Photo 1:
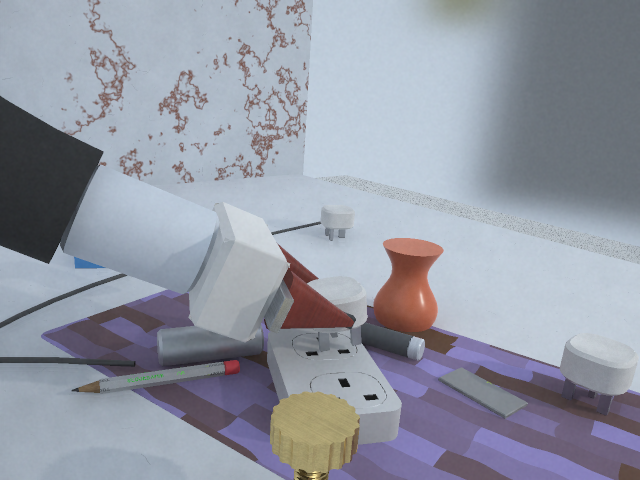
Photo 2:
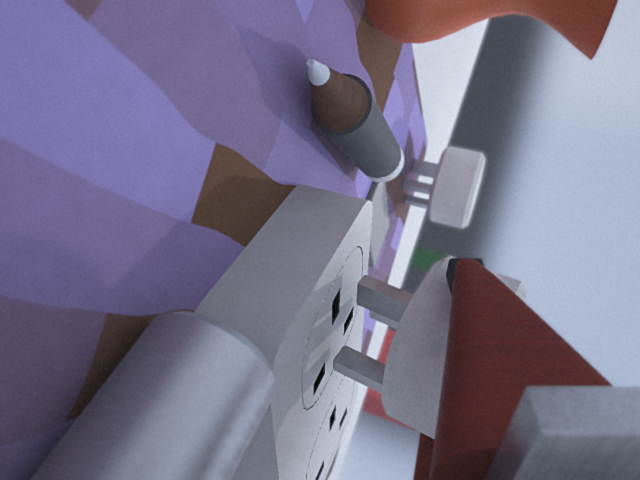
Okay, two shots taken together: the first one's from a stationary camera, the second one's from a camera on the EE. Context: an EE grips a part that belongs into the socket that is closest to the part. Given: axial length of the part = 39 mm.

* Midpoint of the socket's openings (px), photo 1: [324, 345]
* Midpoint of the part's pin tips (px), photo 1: [336, 340]
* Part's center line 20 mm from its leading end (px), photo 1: [334, 314]
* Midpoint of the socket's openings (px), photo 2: [335, 326]
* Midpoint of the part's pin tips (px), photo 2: [357, 307]
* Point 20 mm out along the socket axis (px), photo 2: [407, 349]
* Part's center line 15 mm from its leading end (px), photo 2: [407, 329]
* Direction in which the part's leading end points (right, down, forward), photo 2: [-0.86, -0.33, 0.39]
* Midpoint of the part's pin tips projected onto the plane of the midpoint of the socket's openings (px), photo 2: [346, 304]
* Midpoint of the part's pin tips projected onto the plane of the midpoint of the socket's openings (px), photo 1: [336, 344]
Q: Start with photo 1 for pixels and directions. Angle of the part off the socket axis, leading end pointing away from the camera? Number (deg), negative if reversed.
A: +2
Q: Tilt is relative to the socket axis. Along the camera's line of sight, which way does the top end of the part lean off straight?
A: Toward the camera
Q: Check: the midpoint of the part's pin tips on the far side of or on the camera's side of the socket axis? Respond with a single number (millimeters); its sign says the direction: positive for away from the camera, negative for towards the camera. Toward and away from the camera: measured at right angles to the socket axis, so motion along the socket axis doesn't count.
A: +2.7
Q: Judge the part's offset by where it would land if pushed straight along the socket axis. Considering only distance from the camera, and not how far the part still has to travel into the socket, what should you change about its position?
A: Move it closer to the camera
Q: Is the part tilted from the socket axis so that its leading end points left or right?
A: Right
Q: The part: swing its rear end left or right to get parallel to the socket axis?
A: Right
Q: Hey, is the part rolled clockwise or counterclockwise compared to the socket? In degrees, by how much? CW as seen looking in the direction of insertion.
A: 0°
